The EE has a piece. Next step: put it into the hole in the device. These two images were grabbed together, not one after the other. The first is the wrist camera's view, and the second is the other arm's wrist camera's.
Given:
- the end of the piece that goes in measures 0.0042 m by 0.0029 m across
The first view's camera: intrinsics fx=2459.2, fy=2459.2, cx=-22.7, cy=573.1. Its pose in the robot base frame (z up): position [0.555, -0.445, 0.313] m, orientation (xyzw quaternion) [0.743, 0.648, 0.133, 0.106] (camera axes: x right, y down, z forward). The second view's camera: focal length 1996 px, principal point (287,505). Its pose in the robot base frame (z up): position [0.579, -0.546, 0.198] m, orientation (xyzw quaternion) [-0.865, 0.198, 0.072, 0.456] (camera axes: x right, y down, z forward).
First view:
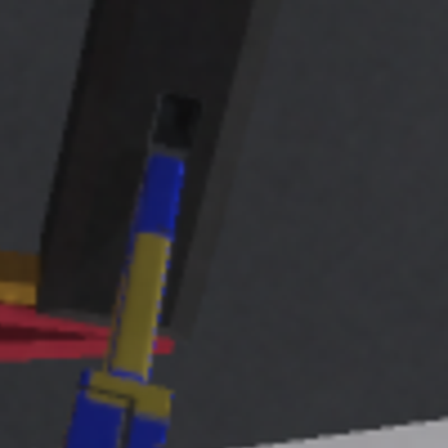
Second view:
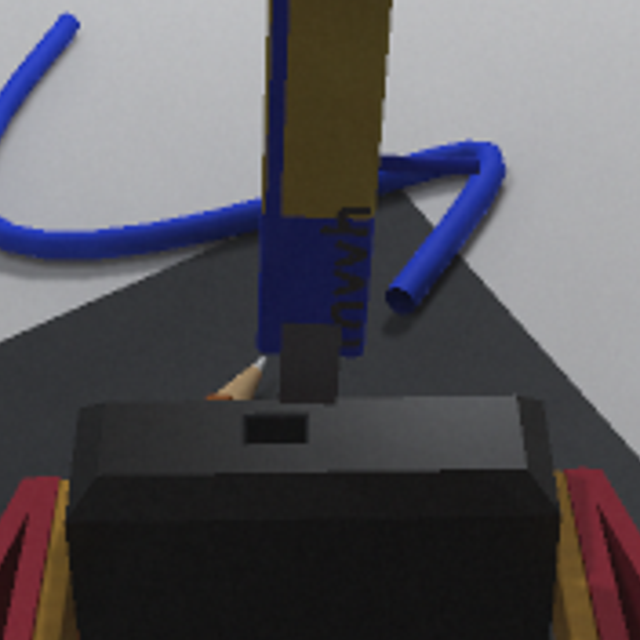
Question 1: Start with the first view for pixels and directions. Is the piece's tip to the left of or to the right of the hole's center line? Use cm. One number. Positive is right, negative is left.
-0.1
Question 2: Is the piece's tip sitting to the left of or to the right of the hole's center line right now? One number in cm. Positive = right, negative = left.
-0.1
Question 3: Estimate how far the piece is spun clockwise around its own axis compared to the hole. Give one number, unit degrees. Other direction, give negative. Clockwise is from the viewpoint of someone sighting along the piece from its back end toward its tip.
1
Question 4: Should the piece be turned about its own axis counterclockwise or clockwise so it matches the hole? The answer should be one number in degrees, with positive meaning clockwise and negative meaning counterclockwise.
-1
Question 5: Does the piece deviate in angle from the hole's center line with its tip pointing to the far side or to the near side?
Near side
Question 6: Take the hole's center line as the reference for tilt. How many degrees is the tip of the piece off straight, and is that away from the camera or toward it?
2°, toward the camera
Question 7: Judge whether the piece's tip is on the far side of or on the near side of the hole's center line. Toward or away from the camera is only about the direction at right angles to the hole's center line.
Far side
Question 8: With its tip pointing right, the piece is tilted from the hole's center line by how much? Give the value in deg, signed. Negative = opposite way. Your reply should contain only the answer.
6
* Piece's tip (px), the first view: (161,171)
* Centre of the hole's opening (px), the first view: (176,123)
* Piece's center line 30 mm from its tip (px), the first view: (124,374)
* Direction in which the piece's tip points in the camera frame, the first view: [0.14, -0.60, 0.79]
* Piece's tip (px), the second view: (307,391)
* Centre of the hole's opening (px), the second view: (275,428)
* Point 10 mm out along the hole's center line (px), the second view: (271,317)
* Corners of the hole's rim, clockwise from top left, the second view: (245,415), (305,414), (305,441), (244,442)
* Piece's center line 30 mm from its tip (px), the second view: (327,31)
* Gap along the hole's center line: 0.4 cm
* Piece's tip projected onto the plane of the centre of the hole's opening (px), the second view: (308,434)
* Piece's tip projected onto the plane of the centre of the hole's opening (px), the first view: (160,149)
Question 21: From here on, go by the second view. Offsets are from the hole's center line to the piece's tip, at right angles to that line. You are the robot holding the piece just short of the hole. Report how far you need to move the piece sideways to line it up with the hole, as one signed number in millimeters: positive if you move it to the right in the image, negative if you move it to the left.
-2 mm
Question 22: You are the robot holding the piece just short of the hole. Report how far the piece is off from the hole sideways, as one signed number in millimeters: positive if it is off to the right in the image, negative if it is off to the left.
+2 mm
